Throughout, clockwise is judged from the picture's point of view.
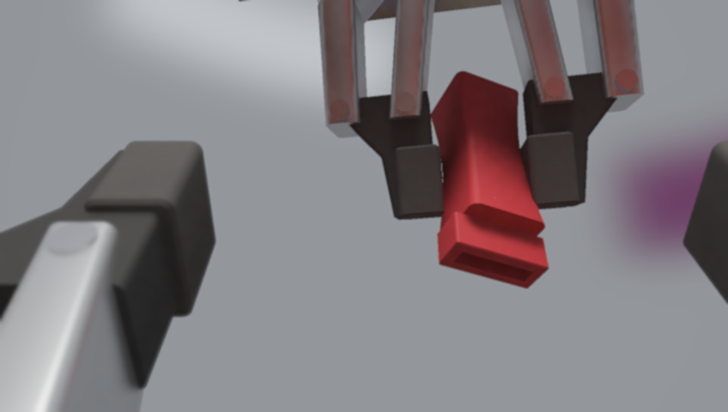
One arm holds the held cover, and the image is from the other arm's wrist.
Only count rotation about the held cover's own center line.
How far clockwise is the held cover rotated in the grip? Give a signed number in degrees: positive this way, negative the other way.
31
